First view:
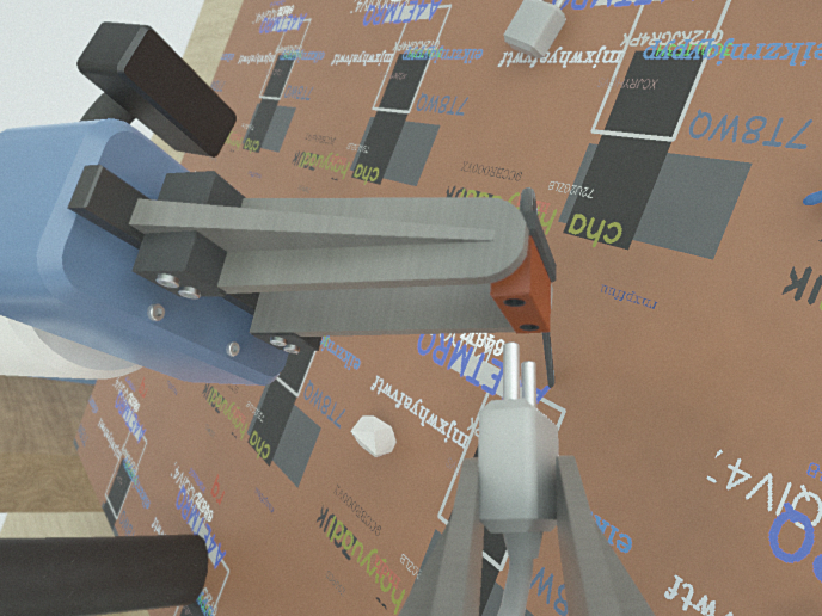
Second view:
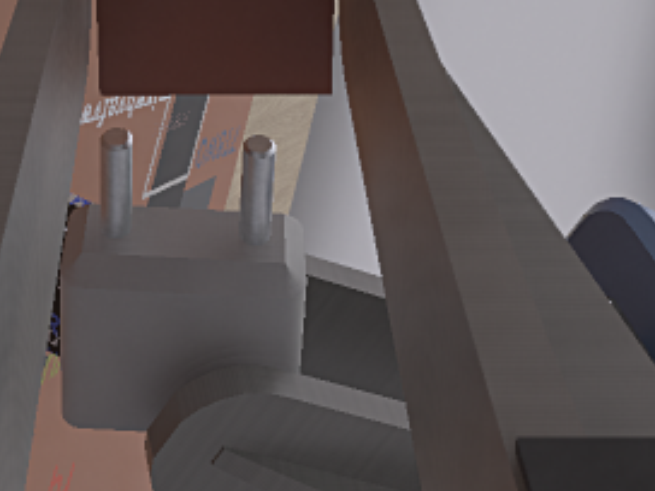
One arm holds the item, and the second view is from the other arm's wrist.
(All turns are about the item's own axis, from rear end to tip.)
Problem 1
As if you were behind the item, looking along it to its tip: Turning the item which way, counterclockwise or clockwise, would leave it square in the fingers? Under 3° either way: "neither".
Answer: clockwise
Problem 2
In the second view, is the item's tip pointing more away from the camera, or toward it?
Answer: toward
